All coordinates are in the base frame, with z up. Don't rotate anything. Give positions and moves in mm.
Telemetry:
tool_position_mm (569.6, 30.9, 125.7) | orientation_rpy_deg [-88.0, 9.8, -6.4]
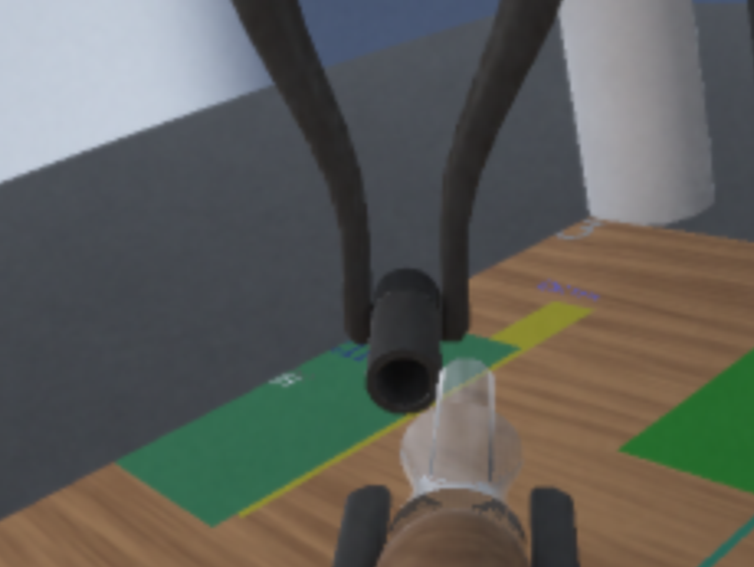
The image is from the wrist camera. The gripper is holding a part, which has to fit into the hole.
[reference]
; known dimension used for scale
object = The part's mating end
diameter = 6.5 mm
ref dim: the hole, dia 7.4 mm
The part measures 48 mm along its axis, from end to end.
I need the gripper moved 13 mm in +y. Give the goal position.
(569.6, 43.9, 125.7)

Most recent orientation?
[-88.0, 9.8, -6.4]
